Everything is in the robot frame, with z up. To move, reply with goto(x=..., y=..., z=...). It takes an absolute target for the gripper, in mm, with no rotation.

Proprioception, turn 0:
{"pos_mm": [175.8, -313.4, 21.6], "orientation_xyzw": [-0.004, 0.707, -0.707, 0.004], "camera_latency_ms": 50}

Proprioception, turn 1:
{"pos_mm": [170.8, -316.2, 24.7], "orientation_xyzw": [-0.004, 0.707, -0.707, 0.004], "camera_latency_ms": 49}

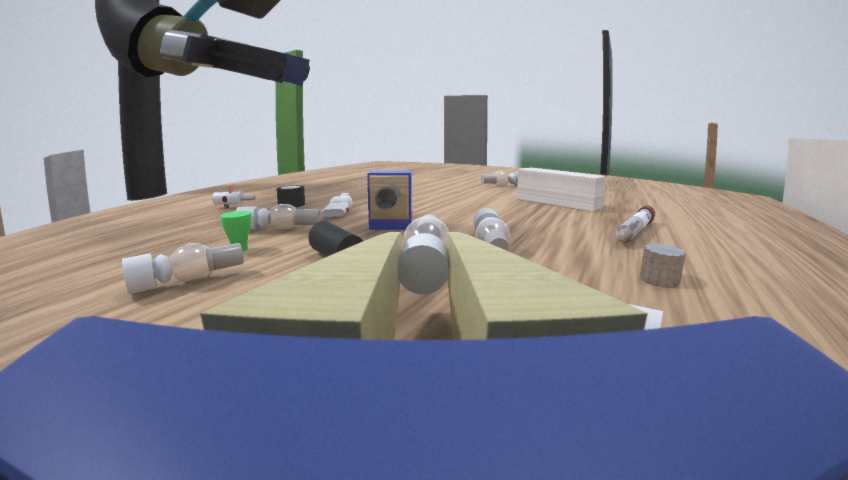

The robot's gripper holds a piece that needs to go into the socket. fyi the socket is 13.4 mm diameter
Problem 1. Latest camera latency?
49 ms
